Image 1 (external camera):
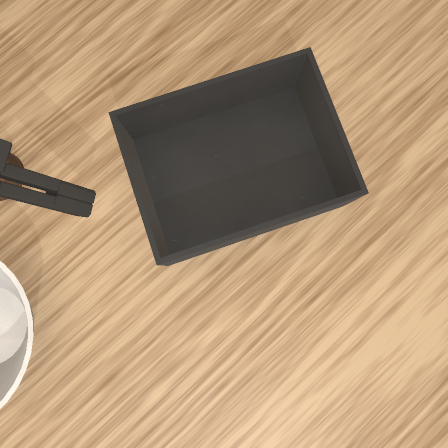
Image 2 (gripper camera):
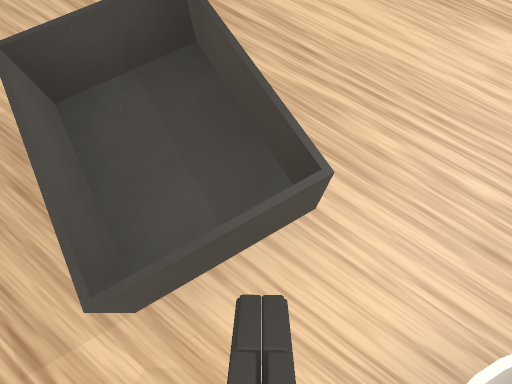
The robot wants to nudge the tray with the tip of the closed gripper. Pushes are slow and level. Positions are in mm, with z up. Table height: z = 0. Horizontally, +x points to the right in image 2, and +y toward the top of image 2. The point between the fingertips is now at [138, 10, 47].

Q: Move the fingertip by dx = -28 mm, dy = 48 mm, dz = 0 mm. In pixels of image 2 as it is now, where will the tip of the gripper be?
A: [199, 201]

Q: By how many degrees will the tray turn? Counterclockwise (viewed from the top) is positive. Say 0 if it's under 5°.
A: 0
